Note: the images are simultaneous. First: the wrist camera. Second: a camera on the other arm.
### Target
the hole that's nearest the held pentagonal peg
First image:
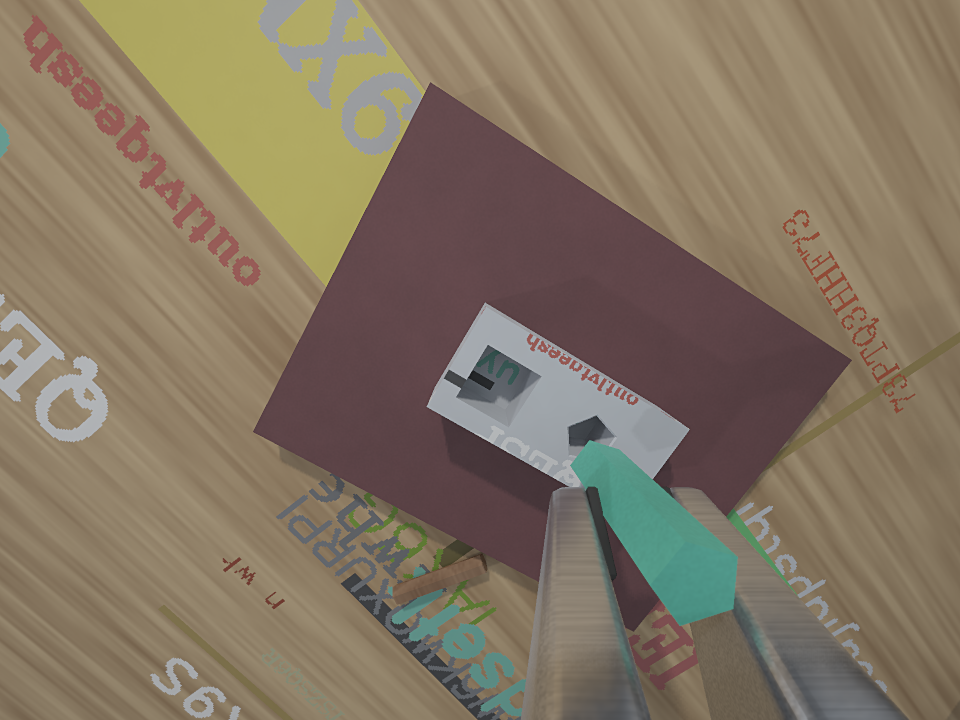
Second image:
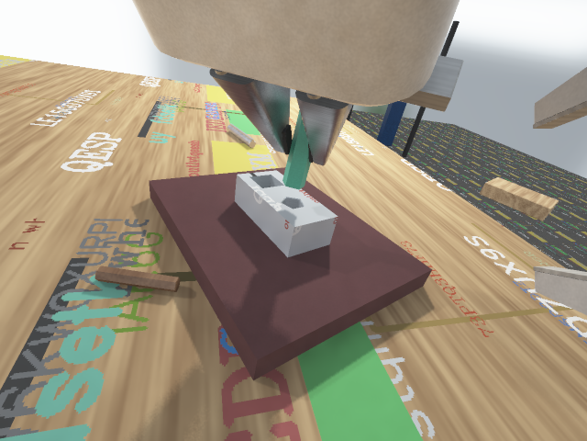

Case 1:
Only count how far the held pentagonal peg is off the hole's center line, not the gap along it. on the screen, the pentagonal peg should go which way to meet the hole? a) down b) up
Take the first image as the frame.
b
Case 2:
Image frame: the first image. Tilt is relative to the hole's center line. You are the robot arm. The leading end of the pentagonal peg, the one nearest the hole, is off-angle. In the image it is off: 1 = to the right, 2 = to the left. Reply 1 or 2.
2
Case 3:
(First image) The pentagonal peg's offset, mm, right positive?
-1.4 mm
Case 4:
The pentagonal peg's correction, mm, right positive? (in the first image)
1.4 mm
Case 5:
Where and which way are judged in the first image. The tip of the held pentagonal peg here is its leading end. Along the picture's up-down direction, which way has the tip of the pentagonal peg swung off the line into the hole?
Downward
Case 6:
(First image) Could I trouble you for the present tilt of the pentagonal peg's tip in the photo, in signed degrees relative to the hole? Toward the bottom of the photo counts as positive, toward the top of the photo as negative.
+4°
